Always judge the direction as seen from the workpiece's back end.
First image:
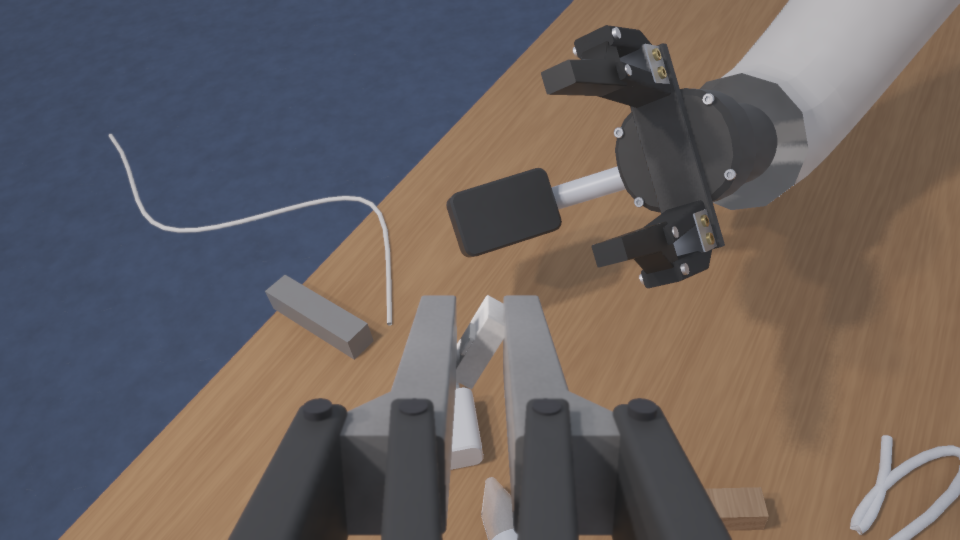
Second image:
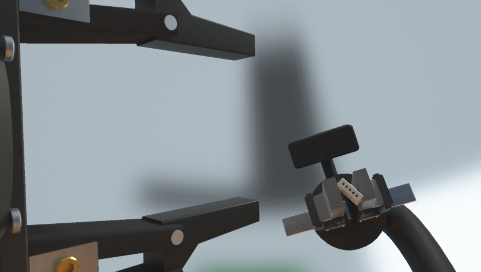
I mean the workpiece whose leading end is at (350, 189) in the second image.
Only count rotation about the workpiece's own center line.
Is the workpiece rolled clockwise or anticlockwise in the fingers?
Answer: Clockwise

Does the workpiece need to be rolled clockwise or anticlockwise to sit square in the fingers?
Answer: Anticlockwise

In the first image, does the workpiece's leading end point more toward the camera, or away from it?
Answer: Away
